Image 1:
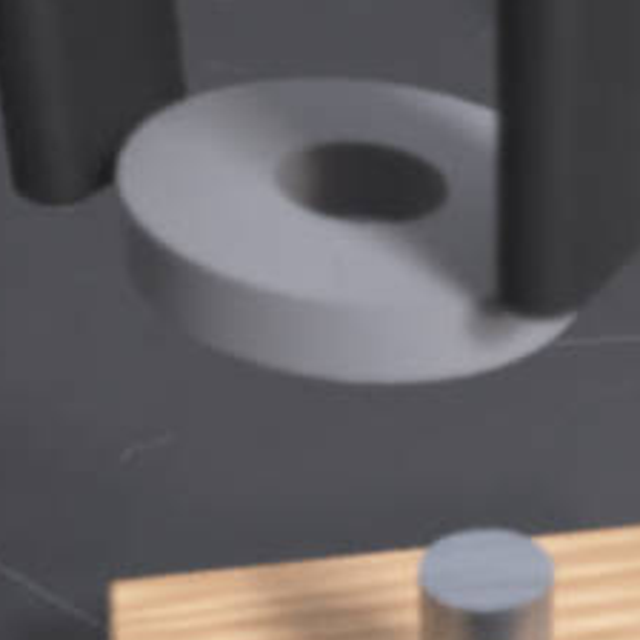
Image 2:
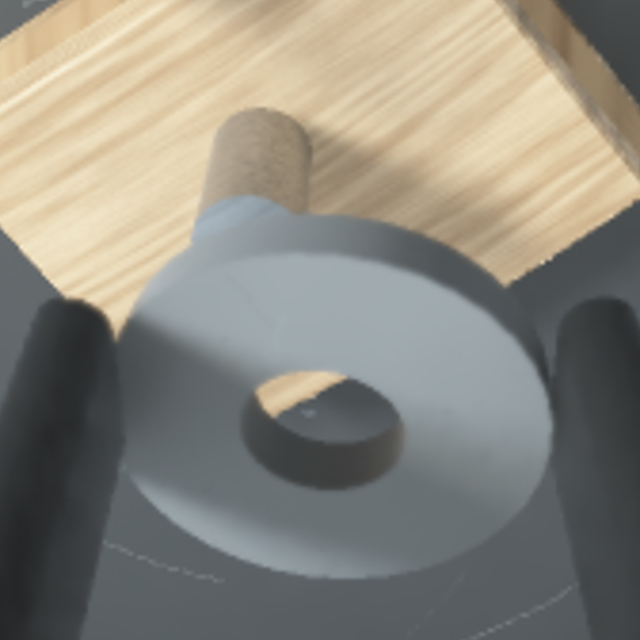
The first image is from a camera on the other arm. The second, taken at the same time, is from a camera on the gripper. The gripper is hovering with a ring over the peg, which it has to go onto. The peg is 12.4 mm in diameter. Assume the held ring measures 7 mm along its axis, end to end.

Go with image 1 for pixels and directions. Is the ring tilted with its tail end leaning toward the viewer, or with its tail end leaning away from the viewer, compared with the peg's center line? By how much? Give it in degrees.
3.3 deg toward
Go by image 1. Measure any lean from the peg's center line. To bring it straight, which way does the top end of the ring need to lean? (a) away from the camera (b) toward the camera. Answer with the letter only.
a
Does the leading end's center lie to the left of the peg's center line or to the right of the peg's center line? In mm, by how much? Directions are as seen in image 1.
9.9 mm left
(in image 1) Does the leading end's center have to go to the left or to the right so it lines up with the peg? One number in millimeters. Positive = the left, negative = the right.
-9.9
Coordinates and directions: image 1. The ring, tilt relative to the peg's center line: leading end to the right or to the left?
left
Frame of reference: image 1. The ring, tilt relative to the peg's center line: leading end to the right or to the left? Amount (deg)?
5.6 deg left
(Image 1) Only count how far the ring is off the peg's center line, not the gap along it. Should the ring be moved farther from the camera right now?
No
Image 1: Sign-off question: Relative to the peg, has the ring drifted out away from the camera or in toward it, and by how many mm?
Out away from the camera, 1.2 mm
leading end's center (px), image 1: (358, 257)
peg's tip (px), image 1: (486, 569)
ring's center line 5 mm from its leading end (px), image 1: (361, 200)
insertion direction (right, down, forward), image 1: [-0.05, 0.78, 0.62]
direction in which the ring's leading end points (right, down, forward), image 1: [-0.15, 0.75, 0.65]
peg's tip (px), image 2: (248, 243)
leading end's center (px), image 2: (332, 386)
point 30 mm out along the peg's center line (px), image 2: (223, 414)
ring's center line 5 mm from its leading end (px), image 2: (324, 421)
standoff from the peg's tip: 30.3 mm
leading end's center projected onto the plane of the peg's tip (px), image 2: (335, 216)
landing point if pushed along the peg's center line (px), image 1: (375, 564)
